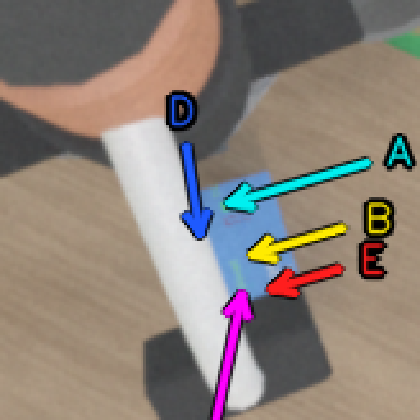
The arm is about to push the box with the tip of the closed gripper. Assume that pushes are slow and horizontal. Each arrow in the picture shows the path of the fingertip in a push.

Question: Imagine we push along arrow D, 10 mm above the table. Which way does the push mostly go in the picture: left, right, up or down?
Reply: down

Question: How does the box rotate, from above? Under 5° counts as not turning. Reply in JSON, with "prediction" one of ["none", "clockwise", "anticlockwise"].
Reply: {"prediction": "anticlockwise"}
